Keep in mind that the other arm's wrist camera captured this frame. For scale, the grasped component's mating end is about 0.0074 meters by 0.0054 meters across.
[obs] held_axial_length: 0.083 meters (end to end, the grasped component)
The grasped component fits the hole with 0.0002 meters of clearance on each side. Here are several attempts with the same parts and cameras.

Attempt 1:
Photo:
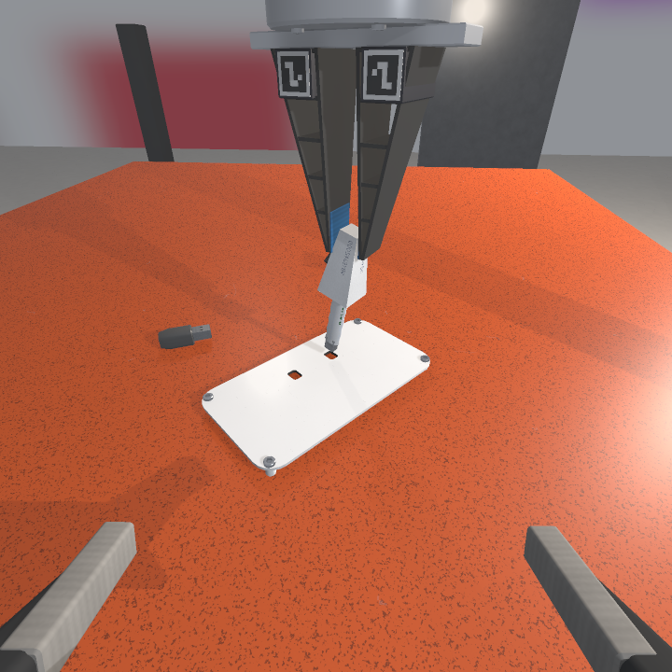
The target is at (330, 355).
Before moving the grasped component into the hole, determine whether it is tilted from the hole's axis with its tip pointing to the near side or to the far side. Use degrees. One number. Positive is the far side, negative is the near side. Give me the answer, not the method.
10
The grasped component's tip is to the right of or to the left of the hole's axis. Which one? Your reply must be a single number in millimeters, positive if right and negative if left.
-0.1
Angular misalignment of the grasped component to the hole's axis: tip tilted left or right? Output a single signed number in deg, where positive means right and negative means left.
-8
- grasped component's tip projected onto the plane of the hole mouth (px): (330, 355)

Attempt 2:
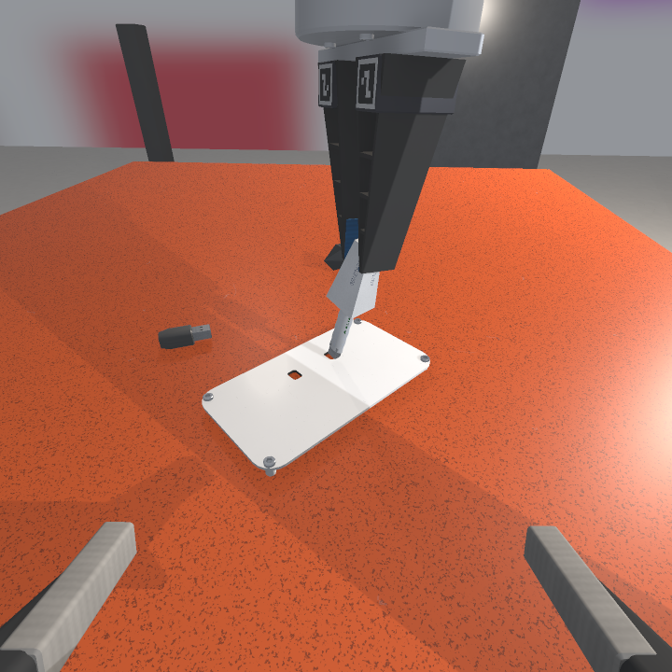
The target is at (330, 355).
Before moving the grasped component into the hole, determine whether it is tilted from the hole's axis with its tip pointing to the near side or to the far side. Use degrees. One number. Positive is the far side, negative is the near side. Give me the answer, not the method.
12
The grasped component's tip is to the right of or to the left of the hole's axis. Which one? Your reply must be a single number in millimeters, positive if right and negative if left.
1.9
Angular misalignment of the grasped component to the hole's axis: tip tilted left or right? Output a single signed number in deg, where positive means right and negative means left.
-12
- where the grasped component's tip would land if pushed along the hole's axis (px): (334, 358)

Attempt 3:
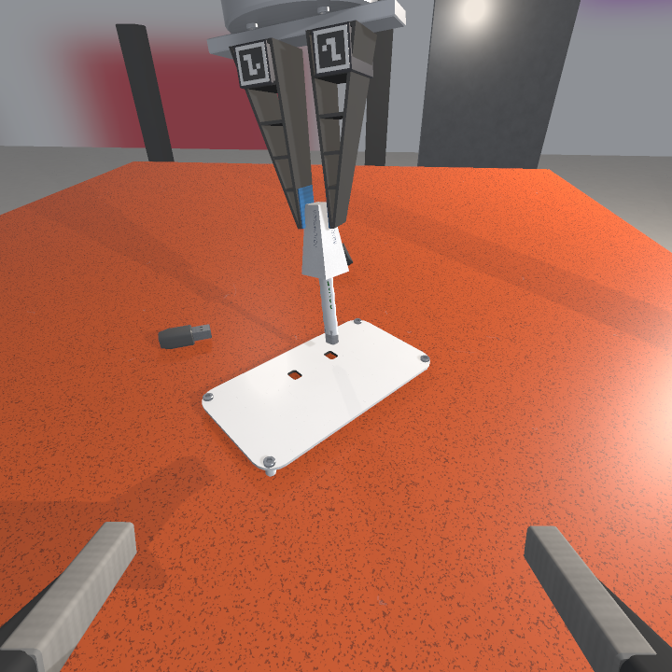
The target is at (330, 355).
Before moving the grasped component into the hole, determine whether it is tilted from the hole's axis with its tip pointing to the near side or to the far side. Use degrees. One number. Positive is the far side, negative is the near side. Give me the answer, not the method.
-9
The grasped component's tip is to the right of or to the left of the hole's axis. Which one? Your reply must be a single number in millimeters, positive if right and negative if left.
1.0
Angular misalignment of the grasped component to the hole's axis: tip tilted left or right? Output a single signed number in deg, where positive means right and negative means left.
5
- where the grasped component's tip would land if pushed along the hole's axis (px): (332, 355)

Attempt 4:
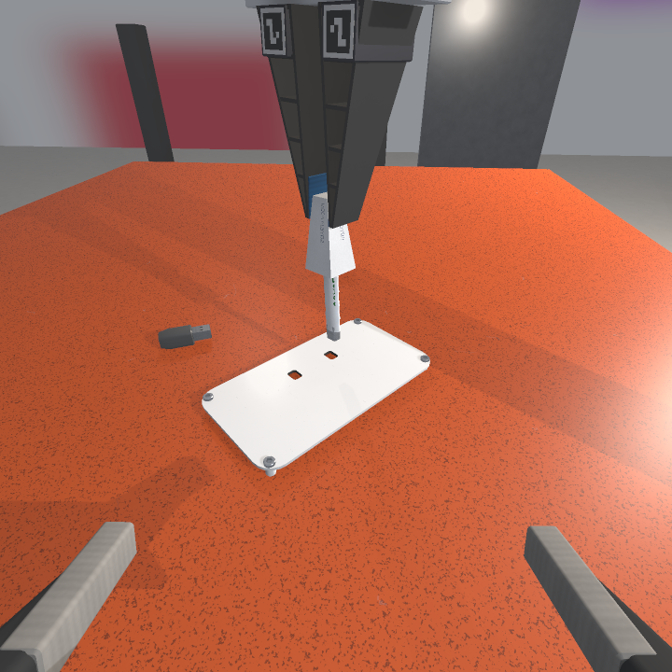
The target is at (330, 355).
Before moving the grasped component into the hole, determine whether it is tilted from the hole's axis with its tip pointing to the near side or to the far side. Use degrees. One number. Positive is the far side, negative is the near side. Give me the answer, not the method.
-2
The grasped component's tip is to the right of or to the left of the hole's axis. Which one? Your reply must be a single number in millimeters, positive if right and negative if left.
1.8
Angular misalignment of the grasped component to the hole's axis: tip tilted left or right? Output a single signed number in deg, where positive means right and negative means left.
2
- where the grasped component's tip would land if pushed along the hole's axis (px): (333, 361)

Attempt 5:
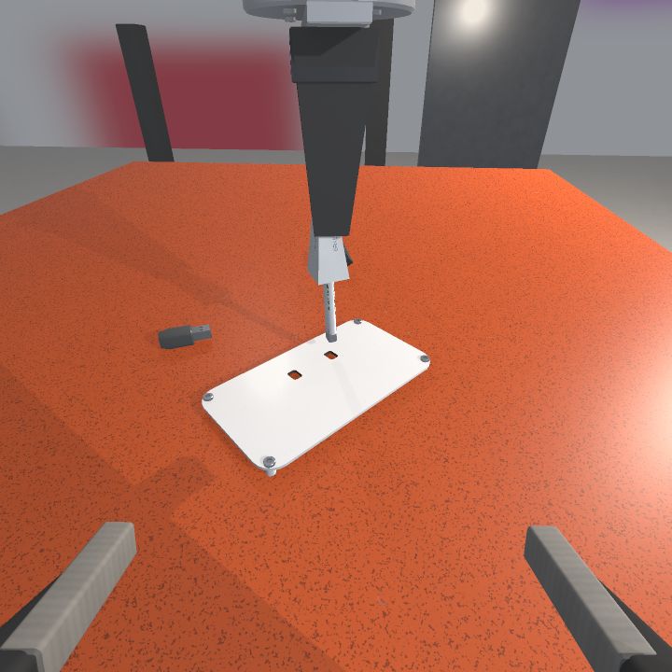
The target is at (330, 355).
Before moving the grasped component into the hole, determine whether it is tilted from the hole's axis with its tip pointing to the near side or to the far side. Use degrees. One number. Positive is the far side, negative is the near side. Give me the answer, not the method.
0
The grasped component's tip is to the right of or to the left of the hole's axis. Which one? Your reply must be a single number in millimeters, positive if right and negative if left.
0.4
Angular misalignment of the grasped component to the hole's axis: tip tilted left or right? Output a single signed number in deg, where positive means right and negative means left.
2
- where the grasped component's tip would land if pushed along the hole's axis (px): (331, 351)

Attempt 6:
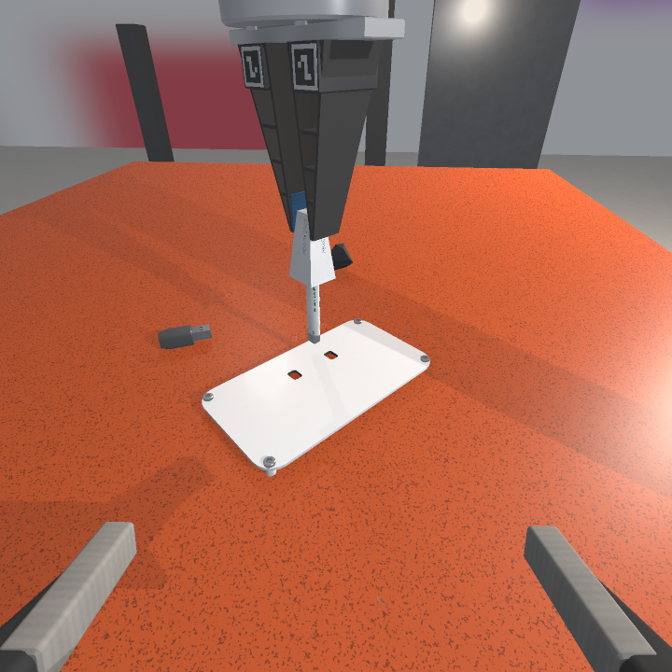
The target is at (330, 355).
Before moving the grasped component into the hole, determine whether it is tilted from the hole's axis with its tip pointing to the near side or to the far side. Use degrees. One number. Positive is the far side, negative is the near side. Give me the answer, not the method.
0
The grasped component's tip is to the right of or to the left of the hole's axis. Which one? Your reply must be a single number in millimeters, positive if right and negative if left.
-10.6
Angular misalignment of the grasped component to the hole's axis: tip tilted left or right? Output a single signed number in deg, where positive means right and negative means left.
-1
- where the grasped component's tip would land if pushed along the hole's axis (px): (314, 348)

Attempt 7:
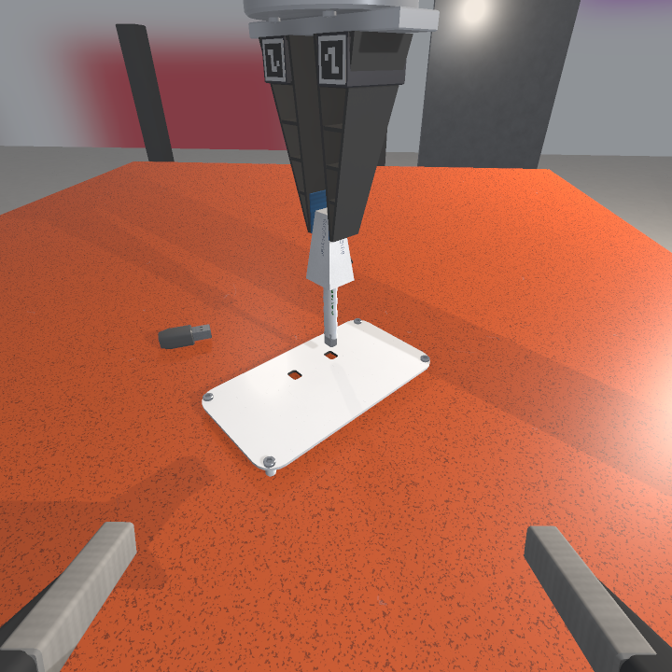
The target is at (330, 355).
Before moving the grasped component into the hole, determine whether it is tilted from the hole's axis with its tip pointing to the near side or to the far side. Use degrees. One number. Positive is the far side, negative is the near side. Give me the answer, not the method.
0
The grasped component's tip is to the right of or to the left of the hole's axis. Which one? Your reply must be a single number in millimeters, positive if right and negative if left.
0.0
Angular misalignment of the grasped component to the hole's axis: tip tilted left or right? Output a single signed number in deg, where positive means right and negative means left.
0
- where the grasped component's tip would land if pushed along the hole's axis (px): (330, 355)

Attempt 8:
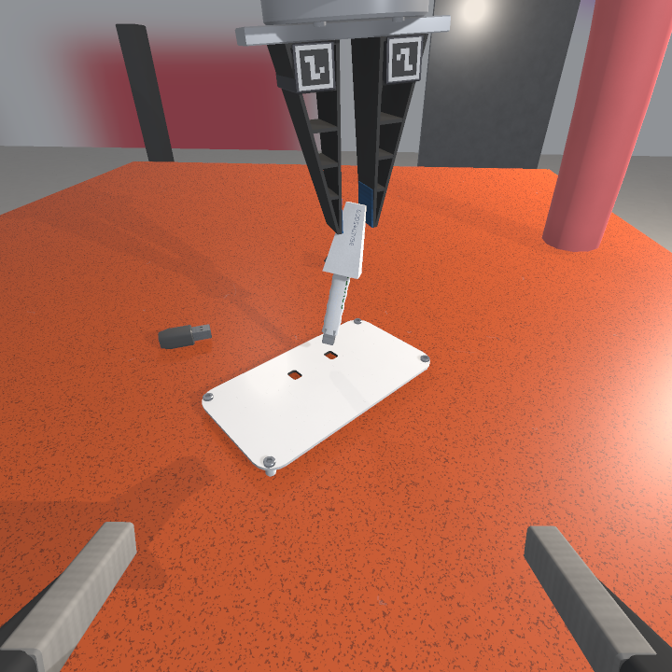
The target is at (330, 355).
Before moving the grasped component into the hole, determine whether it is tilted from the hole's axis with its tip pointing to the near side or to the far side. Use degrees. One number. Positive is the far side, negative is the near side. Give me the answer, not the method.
-13
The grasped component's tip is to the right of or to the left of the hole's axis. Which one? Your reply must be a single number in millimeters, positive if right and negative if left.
-1.7
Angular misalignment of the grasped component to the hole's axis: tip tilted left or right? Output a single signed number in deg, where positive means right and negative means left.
-12
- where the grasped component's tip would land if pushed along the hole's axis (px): (328, 358)
